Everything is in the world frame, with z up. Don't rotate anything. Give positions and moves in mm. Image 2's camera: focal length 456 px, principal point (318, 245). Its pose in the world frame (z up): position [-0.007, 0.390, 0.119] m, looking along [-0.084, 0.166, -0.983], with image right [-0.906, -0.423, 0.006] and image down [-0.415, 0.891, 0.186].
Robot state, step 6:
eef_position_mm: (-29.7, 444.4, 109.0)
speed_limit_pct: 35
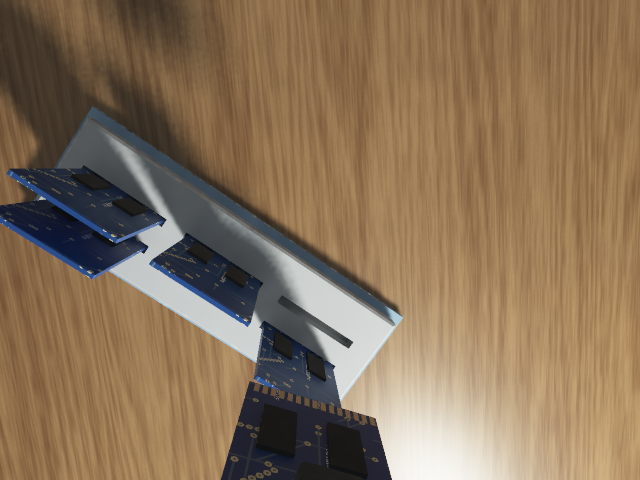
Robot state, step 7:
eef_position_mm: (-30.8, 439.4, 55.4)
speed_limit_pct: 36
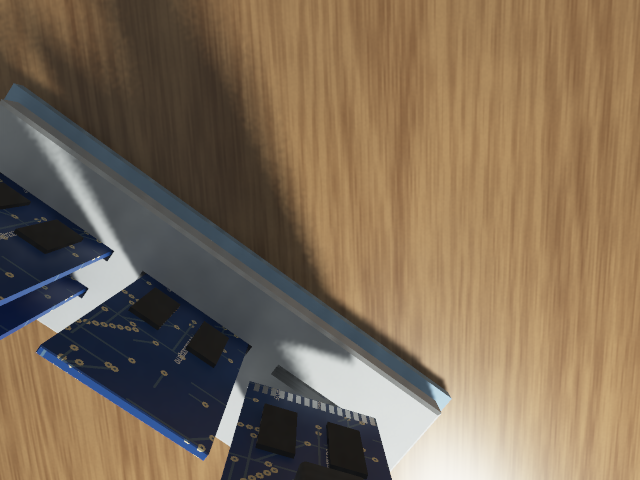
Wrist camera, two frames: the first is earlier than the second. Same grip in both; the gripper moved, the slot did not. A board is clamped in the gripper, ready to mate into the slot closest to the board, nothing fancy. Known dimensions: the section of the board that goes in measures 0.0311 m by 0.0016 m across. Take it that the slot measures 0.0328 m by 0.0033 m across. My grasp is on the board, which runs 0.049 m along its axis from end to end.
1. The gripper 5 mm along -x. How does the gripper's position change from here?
(-5.0, 0.0, 0.0)
